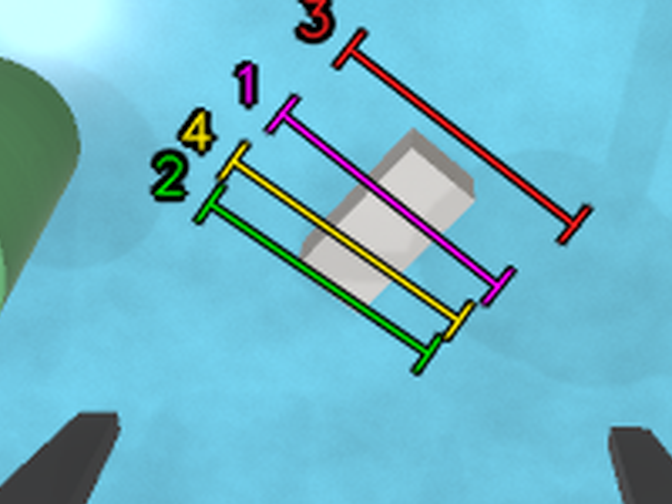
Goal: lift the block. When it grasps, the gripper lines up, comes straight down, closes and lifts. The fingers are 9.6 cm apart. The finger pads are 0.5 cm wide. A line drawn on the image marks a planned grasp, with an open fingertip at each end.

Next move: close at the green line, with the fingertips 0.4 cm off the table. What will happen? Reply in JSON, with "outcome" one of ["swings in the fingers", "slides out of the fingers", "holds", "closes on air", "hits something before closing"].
{"outcome": "closes on air"}
